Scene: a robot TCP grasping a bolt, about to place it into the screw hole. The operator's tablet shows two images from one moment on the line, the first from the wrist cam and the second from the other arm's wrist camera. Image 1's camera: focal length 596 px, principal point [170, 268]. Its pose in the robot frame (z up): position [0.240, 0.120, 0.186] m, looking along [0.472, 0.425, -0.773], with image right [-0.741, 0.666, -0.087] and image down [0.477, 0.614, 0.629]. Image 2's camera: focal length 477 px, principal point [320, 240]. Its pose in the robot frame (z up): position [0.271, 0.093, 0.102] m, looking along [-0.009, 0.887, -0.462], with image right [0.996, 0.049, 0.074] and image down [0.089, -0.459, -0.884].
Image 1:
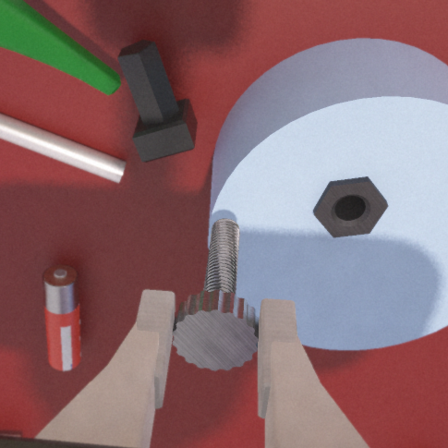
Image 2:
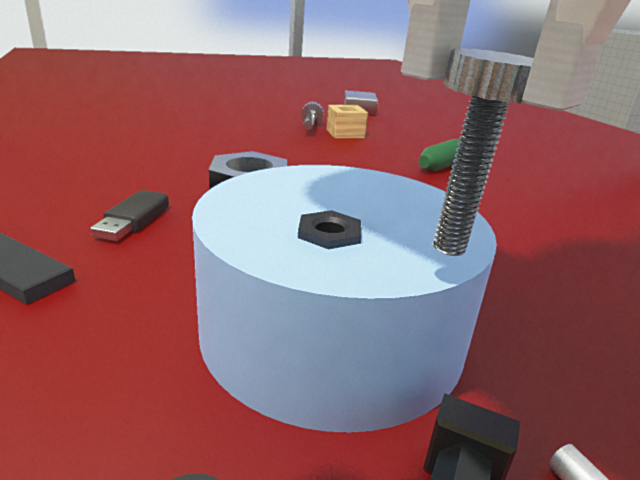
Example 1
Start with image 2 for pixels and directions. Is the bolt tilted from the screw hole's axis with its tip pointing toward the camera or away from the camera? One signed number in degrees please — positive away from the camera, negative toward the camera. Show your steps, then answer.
If it were straight, the bolt would be seen about 64° from end-on
It's seen about 63° from end-on
Its back end leans 64 - 63 = 1° toward the camera, so its tip points away from the camera
So: 1

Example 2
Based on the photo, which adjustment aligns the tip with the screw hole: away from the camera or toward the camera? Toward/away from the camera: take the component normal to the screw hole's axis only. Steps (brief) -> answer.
Image 2: tip at [448, 248], screw hole at [330, 224]
Image 1: tip at [225, 229], screw hole at [350, 210]
Let g be the gap along the axis, d the offset away from image 2's camera, and s the offset to the right in image 2
s ≈ 30.4 mm
In image 2 it looks -2.9 mm out along the axis: 0.9 g + 0.43 d - 0.05 s = -2.9
In image 1 it looks -4.0 mm out along the axis: 0.57 g + 0.8 d + 0.17 s = -4.0
Solving: g = 6.0 mm, d = -15.7 mm
So: Away

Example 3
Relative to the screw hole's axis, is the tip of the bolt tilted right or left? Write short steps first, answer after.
Tip at [448, 248]
30 mm back along its center line: [483, 121]
If it were straight, that would be at [477, 120]
The difference has a component of 5.7 px right
At about 5.03 px/mm, that's 5.7 / 5.03 = 1.1 mm
Its back end leans asin(1.1 / 30) = 2° that way, so its tip points left
So: Left
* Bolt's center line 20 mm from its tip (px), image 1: [221, 276]
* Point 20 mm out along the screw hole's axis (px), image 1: [362, 255]
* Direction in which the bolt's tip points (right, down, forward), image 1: [0.13, -0.63, 0.77]
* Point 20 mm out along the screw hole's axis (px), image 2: [336, 154]
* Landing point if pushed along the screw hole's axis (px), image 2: [443, 269]
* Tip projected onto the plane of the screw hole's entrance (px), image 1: [226, 217]

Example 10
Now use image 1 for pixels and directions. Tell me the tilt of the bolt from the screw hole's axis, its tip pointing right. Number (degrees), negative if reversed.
2

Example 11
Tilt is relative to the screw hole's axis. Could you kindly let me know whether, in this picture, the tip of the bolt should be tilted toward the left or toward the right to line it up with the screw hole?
The tip should be tilted toward the left.
